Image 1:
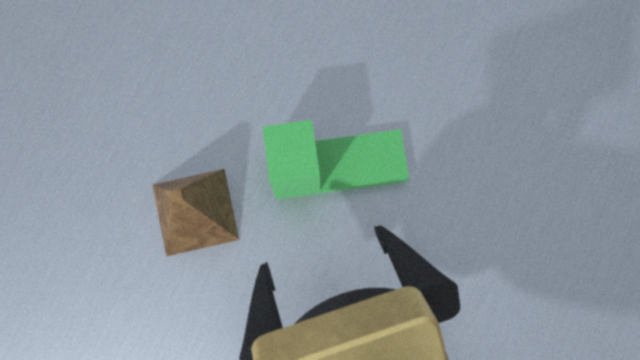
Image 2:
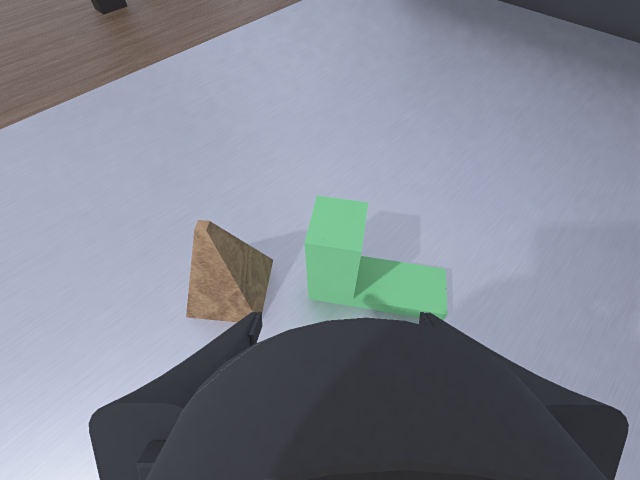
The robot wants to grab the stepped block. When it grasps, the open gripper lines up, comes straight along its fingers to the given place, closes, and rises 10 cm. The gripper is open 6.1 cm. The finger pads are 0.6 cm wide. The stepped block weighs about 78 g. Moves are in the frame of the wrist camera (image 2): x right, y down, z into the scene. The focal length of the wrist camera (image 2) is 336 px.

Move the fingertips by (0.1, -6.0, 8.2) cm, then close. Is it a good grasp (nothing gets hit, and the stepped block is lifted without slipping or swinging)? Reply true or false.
true

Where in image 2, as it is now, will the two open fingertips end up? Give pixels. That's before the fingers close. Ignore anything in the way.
(286, 193) and (382, 193)

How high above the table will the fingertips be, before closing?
5.0 cm

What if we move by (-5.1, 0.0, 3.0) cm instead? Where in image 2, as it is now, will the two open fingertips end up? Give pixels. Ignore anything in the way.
(166, 303) and (293, 304)

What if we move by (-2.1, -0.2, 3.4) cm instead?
(231, 297) and (356, 298)
